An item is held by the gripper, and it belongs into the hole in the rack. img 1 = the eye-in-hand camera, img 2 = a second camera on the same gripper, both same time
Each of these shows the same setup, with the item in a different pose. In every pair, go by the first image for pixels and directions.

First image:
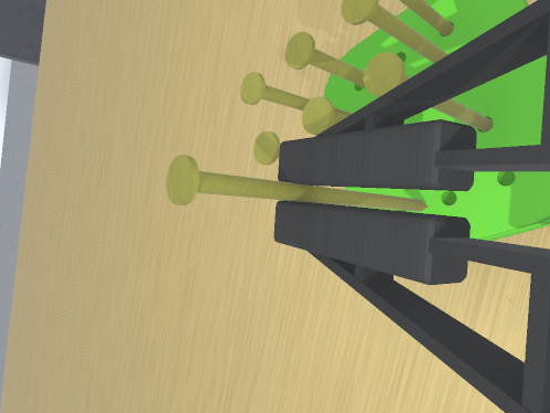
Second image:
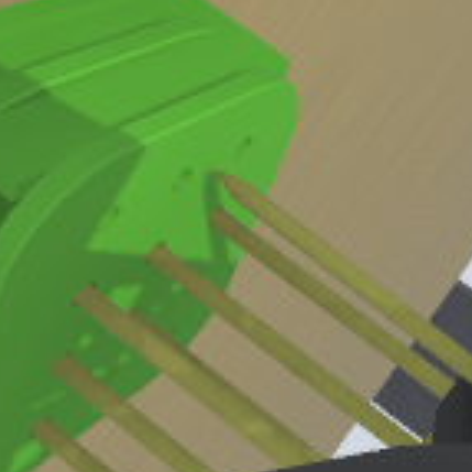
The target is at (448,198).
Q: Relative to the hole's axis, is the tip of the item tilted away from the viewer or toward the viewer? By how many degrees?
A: Toward, 1°
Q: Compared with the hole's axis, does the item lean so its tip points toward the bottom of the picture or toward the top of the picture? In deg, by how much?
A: Down, 1°
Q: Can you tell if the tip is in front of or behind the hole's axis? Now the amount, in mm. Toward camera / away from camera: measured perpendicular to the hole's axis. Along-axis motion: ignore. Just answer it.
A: Behind, 5.0 mm
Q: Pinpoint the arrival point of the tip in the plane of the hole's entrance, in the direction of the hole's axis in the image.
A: (429,206)

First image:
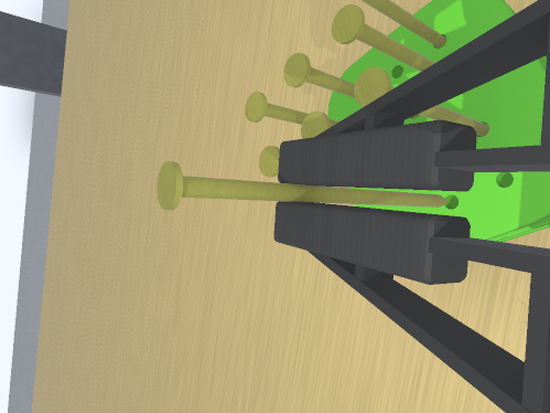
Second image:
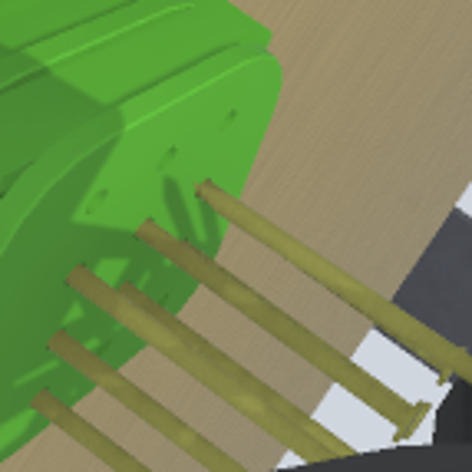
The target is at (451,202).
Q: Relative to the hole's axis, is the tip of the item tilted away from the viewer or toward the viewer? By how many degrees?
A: Toward, 5°
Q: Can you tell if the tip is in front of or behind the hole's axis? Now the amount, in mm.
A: In front, 1.9 mm
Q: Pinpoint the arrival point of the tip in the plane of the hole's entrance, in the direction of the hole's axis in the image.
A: (458,202)

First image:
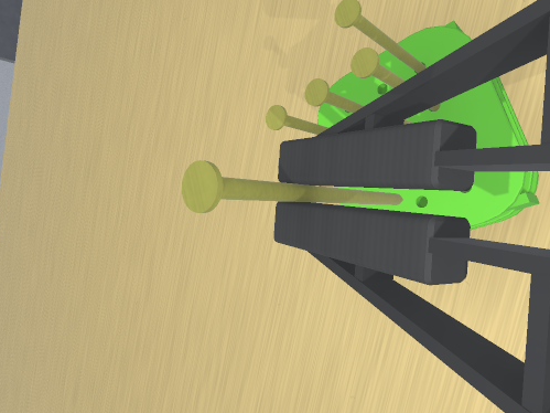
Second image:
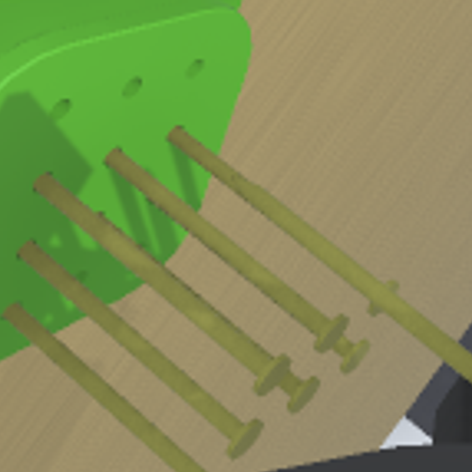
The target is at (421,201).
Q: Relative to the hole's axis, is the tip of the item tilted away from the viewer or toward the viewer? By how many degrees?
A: Away, 2°
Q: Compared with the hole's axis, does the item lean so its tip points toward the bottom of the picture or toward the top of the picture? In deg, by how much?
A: 0°
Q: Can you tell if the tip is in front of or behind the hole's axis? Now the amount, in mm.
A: In front, 3.6 mm
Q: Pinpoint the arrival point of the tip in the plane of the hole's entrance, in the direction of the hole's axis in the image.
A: (432,201)

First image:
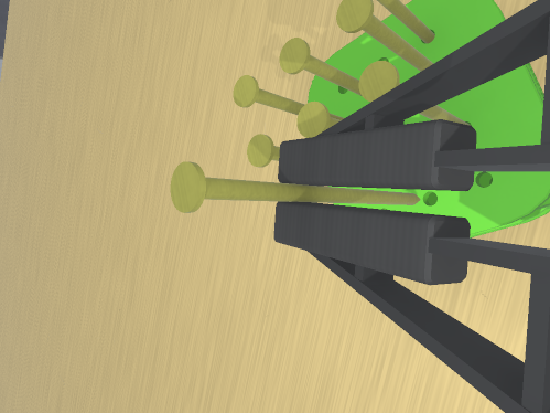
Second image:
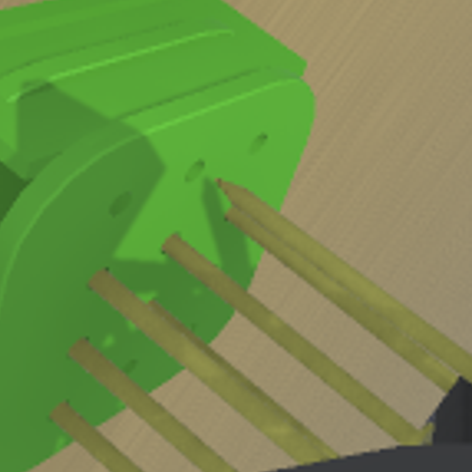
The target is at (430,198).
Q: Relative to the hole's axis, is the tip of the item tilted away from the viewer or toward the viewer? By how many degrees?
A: Toward, 3°
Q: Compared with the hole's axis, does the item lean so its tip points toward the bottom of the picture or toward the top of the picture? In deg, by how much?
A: Up, 1°
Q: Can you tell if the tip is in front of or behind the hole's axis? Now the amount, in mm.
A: Behind, 1.9 mm
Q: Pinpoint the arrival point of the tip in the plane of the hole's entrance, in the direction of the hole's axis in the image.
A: (423,199)
